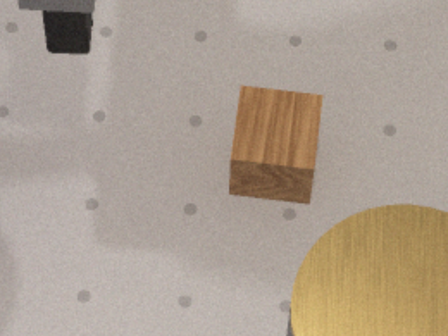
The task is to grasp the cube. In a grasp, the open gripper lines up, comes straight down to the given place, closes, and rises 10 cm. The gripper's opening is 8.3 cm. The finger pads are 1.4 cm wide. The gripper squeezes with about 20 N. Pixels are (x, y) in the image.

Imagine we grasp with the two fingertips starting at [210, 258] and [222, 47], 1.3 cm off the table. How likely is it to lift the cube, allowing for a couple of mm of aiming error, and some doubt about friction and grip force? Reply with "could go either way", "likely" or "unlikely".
could go either way
